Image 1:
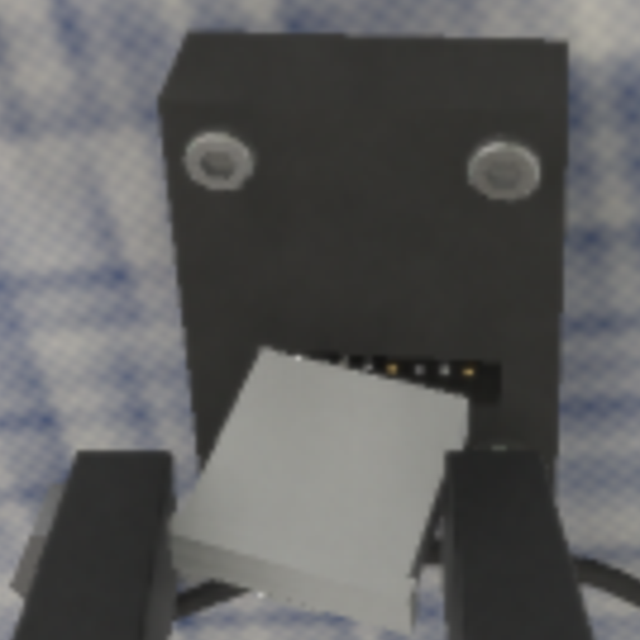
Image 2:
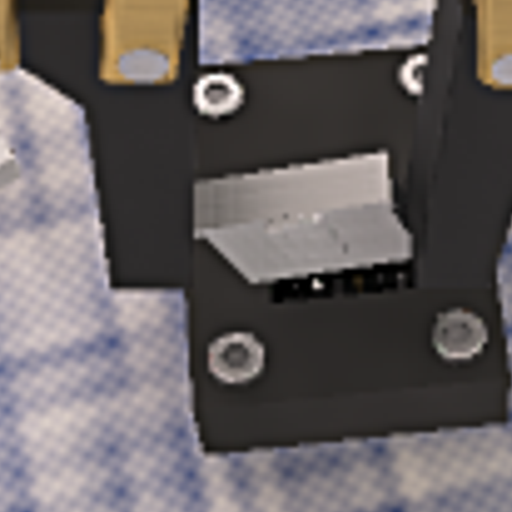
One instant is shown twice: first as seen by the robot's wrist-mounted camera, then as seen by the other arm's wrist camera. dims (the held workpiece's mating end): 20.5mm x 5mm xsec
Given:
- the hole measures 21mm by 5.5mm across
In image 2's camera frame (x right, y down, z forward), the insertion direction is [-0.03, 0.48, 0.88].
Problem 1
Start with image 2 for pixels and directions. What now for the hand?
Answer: Tilt the held workpiece's tail end 12° right and 10° farther from the camera, pivoting on its leading end. Move the held workpiece 0.2 cm right and 0.2 cm closer to the camera. Then push it straight in.

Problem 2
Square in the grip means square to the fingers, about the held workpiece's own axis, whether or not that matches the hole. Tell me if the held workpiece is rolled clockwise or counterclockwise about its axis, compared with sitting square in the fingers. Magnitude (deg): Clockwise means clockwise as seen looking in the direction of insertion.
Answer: counterclockwise, 3°
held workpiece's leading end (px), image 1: x=365, y=386
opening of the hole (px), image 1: x=391, y=378
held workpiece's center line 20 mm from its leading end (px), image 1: x=292, y=567
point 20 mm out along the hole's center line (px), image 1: x=370, y=535
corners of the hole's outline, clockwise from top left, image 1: x=283, y=351, x=500, y=362, x=500, y=406, x=286, y=394
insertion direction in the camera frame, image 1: [0.12, -0.47, 0.88]
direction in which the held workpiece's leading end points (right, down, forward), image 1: [0.32, -0.60, 0.73]
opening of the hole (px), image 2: x=358, y=273
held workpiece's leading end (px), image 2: x=337, y=250
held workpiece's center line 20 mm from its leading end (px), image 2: x=292, y=196
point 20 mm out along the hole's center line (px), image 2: x=351, y=187
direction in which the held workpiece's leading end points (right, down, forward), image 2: [0.16, 0.29, 0.94]
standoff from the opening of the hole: 0.3 cm
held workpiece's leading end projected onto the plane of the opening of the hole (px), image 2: x=338, y=263
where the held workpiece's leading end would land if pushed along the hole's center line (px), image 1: x=369, y=364

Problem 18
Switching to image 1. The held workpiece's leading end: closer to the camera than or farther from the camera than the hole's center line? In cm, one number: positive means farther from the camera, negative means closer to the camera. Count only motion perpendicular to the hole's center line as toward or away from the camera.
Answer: -0.1

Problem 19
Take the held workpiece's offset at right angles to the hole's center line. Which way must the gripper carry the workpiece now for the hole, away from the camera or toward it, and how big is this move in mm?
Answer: Away from the camera, 1 mm.
